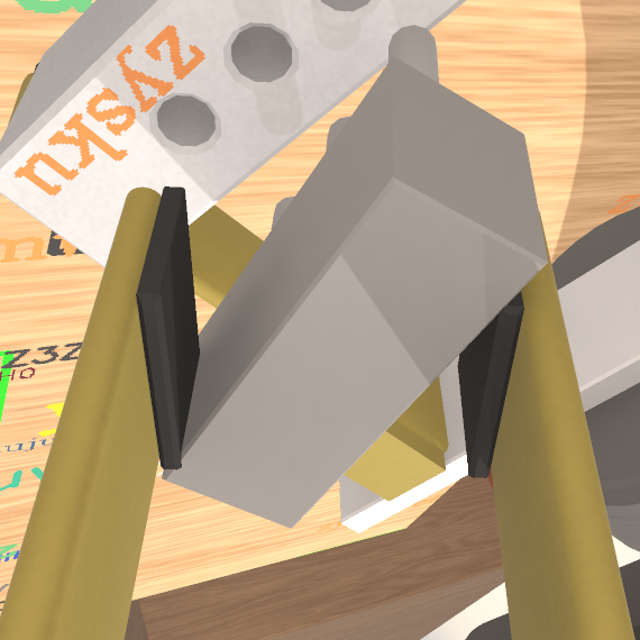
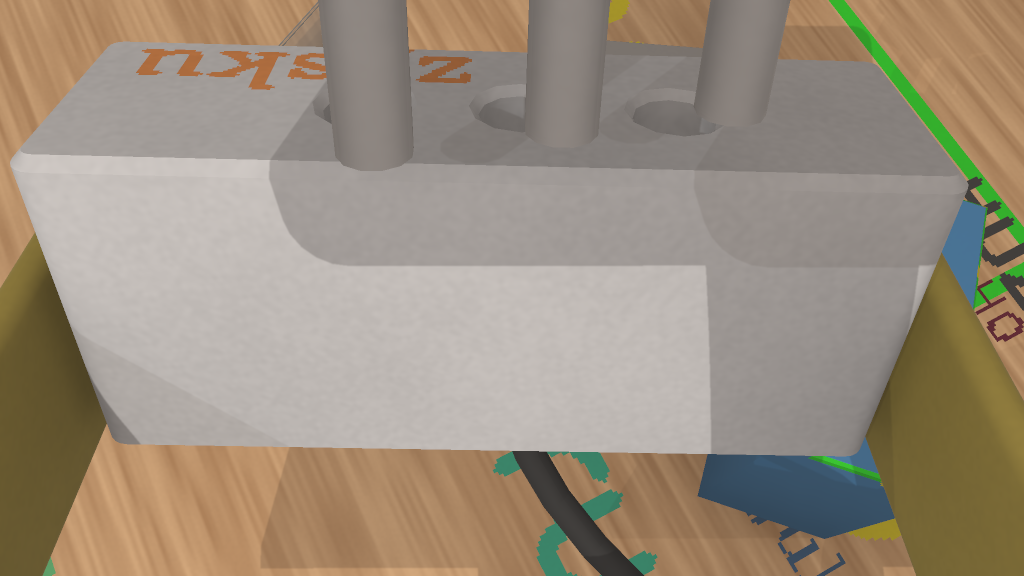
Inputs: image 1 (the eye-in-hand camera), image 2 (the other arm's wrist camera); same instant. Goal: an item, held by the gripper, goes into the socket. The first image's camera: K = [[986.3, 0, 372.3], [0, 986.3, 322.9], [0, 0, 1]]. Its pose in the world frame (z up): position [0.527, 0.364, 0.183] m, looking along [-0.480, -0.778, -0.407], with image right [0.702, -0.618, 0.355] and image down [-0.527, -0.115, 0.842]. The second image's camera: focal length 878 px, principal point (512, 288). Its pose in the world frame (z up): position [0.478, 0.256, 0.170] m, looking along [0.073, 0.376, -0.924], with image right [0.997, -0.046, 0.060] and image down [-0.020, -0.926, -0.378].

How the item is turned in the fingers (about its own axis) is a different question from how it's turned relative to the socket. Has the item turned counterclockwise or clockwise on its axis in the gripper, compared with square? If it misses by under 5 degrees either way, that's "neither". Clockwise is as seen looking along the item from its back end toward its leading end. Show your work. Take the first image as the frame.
Across its leading end, its midline runs from (332, 126) to (367, 145)
Square in the fingers, that would run from (329, 134) to (370, 137)
So it's rolled about 29° clockwise
So: clockwise
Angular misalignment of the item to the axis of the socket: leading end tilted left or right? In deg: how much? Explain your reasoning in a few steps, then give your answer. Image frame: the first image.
Leading end at (350, 136)
30 mm back along its center line: (337, 324)
If it were straight, that would be at (346, 328)
The difference has a component of 9.3 px left
At about 11.9 px/mm, that's 9.3 / 11.9 = 0.8 mm
Its back end leans asin(0.8 / 30) = 2° that way, so its leading end points right
So: 2 degrees right
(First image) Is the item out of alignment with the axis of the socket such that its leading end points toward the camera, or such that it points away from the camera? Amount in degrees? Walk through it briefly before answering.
If it were straight, the item would be seen about 32° from end-on
It's seen about 31° from end-on
Its back end leans 32 - 31 = 1° toward the camera, so its leading end points away from the camera
So: 1 degree away
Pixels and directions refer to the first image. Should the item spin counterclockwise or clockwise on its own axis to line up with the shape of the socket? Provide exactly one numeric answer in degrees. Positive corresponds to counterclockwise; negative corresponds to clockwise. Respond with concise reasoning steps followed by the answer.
Across its leading end, its midline runs from (332, 126) to (367, 145)
Matched to the socket, that would run from (336, 122) to (363, 149)
So it's rolled about 16° counterclockwise
So: -16
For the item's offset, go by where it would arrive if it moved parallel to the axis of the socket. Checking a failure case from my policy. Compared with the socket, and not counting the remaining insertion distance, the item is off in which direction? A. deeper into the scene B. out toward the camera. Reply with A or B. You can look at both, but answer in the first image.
A
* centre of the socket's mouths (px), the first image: (261, 58)
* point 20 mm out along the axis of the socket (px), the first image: (244, 165)
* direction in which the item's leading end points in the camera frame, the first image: [0.02, -0.67, 0.75]
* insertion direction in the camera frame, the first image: [-0.01, -0.68, 0.73]
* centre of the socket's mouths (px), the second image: (521, 107)
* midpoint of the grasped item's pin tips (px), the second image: (561, 130)
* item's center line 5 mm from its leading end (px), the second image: (565, 56)
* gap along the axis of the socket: 4.1 mm
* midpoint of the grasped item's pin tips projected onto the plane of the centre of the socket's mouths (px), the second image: (557, 185)
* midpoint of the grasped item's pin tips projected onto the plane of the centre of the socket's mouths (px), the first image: (350, 115)
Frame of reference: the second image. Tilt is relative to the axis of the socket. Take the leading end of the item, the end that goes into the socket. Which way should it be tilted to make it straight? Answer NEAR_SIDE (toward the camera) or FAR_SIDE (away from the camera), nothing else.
FAR_SIDE
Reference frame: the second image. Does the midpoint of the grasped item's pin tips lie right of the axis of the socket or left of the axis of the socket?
right
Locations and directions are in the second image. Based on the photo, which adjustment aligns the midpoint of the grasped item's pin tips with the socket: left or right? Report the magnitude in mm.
2.9 mm left
